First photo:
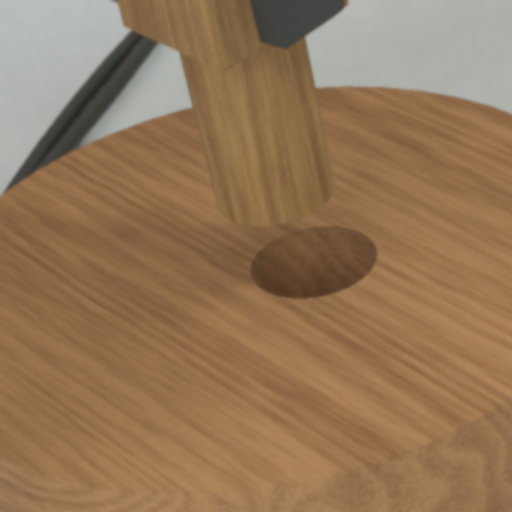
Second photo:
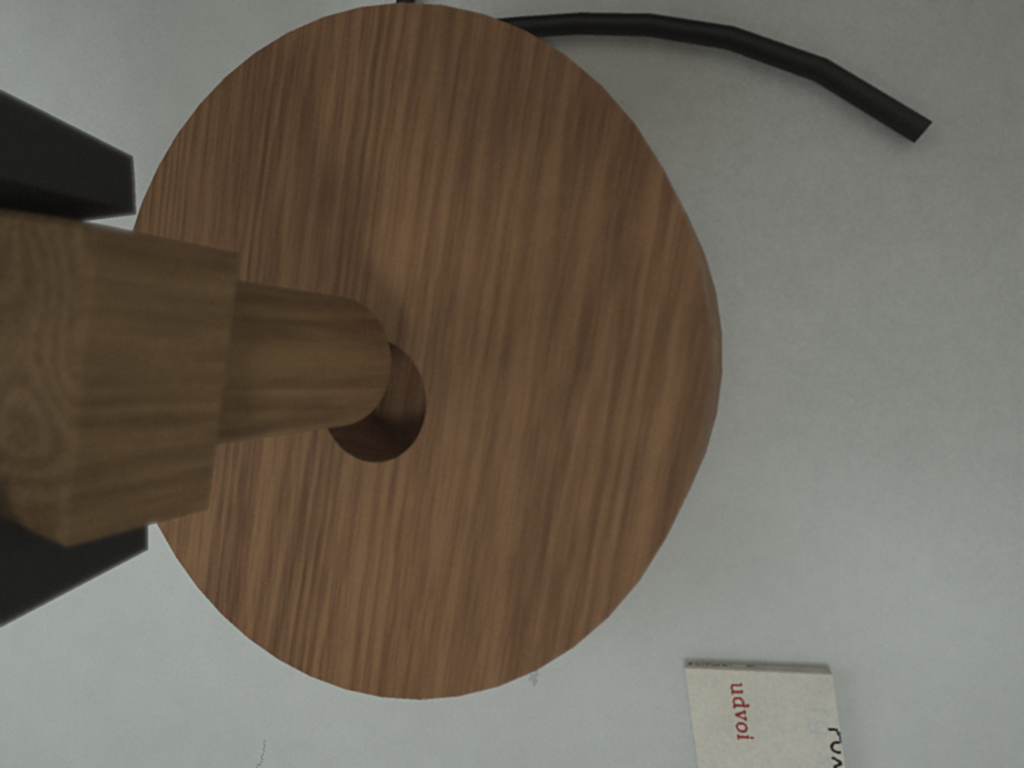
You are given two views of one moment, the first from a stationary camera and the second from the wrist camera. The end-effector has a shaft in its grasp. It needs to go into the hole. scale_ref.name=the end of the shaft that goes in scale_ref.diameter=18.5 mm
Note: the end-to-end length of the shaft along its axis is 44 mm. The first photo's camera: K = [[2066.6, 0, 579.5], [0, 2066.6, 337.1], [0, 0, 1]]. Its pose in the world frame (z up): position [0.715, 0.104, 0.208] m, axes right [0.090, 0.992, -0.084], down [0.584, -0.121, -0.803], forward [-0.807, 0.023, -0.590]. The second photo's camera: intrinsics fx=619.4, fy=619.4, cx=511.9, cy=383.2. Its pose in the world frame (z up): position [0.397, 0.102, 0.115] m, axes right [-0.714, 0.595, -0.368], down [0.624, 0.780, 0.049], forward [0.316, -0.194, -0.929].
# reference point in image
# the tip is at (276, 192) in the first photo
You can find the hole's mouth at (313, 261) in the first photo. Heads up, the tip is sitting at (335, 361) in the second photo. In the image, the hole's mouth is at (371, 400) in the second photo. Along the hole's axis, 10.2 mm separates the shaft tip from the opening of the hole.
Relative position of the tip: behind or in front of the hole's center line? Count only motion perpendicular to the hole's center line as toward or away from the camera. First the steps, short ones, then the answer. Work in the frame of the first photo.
The first photo: tip at (276, 192), hole at (313, 261)
The second photo: tip at (335, 361), hole at (371, 400)
Let g be the gap along the axis, d the offset away from the first photo's camera, and s the offset to the right in the first photo
s ≈ -3.6 mm
In the first photo it looks 11.5 mm out along the axis: 0.84 g + 0.55 d = 11.5
In the second photo it looks 4.2 mm out along the axis: 0.57 g - 0.64 d - 0.52 s = 4.2
Solving: g = 10.2 mm, d = 5.4 mm
So: Behind
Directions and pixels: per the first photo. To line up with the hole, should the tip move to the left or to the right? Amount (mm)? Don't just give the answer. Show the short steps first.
Tip at (276, 192), hole at (313, 261)
Gap along the axis ≈ 10.2 mm
Pushed straight in, it lands at (287, 247)
Its miss has a component of 23.5 px to the left
Scale that way ≈ 6.45 px/mm
Offset = 23.5 / 6.45 = 3.6 mm
So: 3.6 mm right
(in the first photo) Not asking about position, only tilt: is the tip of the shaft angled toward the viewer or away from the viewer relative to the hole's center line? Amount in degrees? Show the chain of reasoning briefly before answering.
If it were straight, the shaft would be seen about 59° from end-on
It's seen about 59° from end-on
Its rear end leans 59 - 59 = 0°
So: 0 degrees
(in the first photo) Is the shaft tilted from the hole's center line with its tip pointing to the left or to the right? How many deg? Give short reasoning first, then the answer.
Tip at (276, 192)
30 mm back along its center line: (236, 19)
If it were straight, that would be at (240, 19)
The difference has a component of 4.0 px to the left
At about 6.92 px/mm, that's 4.0 / 6.92 = 0.6 mm
Its rear end leans asin(0.6 / 30) = 1° that way, so its tip points to the right
So: 1 degree right
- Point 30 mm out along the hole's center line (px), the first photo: (281, 93)
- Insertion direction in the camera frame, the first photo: [0.08, 0.80, 0.59]
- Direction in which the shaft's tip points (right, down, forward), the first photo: [0.10, 0.80, 0.59]
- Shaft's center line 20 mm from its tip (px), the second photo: (222, 361)
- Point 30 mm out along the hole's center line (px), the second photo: (219, 420)
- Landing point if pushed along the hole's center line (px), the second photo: (376, 360)
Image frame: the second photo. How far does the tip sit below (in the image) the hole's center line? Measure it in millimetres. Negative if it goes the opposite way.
-6.3
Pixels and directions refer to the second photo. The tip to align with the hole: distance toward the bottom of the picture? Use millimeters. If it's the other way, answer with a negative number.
6.3
